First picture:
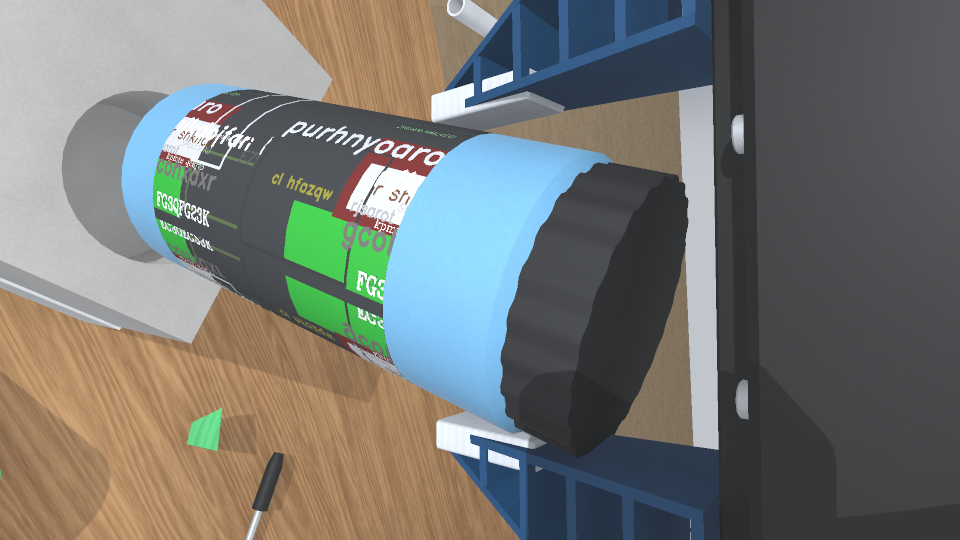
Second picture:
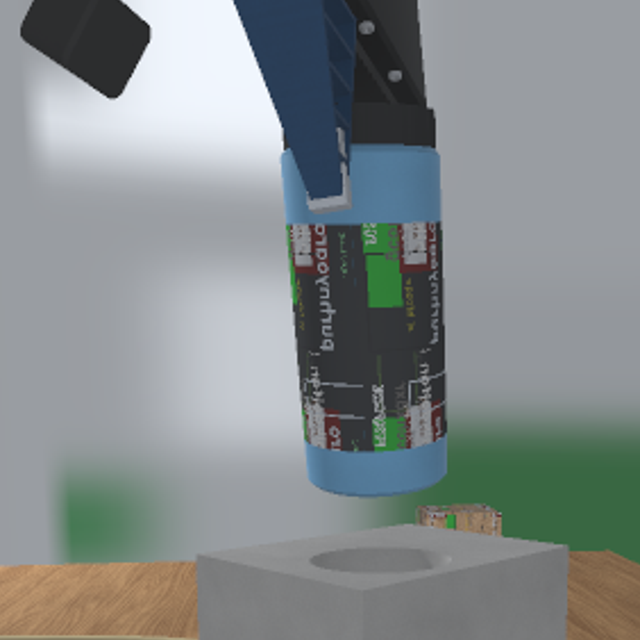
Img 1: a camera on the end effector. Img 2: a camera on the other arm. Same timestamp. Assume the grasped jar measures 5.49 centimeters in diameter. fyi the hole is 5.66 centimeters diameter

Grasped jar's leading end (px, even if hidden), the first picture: (218, 179)
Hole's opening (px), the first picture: (162, 179)
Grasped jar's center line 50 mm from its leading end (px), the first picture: (332, 217)
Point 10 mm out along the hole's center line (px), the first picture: (178, 178)
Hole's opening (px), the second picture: (380, 559)
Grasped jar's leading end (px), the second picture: (378, 476)
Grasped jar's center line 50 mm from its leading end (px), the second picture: (371, 348)
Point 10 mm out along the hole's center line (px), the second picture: (380, 534)
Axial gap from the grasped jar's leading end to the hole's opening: 33.4 mm
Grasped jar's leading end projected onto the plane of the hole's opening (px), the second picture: (378, 559)
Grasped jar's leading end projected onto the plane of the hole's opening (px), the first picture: (160, 182)
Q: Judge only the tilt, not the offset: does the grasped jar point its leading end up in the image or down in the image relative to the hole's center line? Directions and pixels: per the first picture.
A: Up
